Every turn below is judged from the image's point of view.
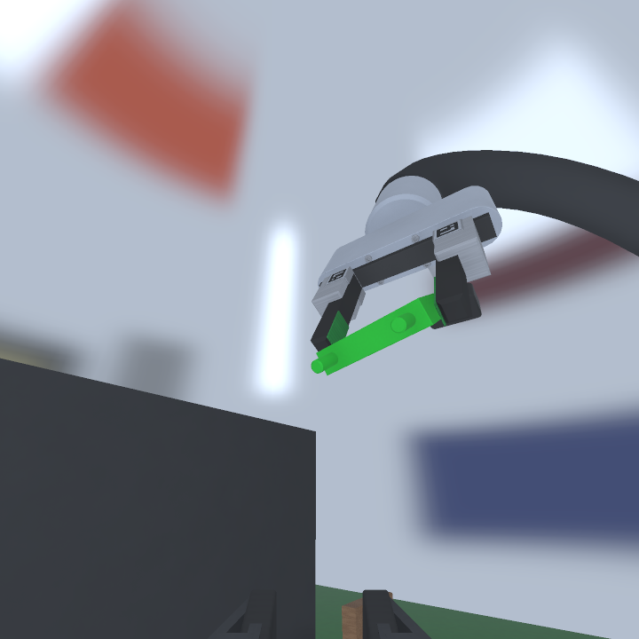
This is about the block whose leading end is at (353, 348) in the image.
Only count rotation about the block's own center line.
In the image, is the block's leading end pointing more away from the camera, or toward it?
toward

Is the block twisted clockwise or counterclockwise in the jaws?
counterclockwise
